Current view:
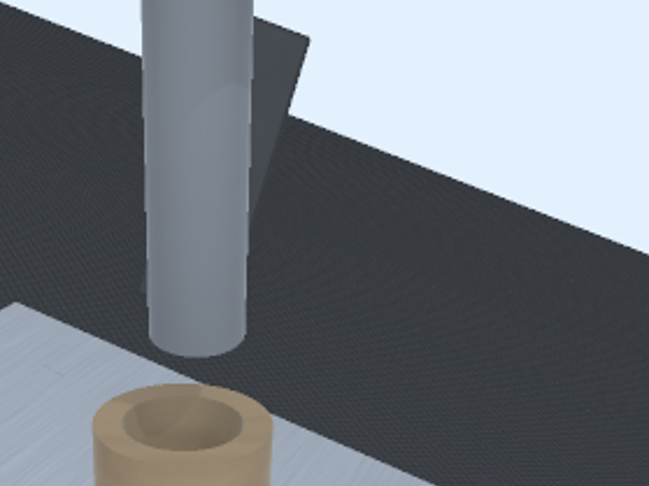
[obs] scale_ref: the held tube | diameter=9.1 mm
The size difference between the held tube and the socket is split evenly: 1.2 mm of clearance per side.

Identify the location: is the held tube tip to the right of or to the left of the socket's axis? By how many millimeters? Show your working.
Tip at (196, 332), socket at (182, 422)
Gap along the axis ≈ 7.1 mm
Pushed straight in, it lands at (195, 400)
Its miss has a component of 12.8 px to the right
Scale that way ≈ 10.42 px/mm
Offset = 12.8 / 10.42 = 1.2 mm
Answer: 1.2 mm right

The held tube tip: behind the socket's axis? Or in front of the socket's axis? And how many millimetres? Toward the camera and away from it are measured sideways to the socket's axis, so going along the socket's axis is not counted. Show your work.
Tip at (196, 332), socket at (182, 422)
Gap along the axis ≈ 7.1 mm
Pushed straight in, it lands at (195, 400)
Its miss has a component of 22.4 px away from the viewer
Scale that way ≈ 4.68 px/mm
Offset = 22.4 / 4.68 = 4.8 mm
Answer: 4.8 mm behind

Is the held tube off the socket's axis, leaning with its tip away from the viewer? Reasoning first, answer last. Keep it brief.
If it were straight, the held tube would be seen about 67° from end-on
It's seen about 60° from end-on
Its back end leans 67 - 60 = 7° toward the viewer, so its tip points away from the viewer
Answer: yes

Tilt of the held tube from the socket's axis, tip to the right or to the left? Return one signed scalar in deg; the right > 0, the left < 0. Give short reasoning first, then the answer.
Tip at (196, 332)
20 mm back along its center line: (197, 125)
If it were straight, that would be at (200, 116)
The difference has a component of 3.2 px to the left
At about 11.64 px/mm, that's 3.2 / 11.64 = 0.3 mm
Its back end leans asin(0.3 / 20) = 1° that way, so its tip points to the right
Answer: +1
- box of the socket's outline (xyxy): [122, 395, 243, 451]
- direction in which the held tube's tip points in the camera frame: [0.01, 0.77, 0.64]
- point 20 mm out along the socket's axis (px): (184, 215)
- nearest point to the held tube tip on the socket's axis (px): (183, 353)
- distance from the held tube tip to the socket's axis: 4.9 mm
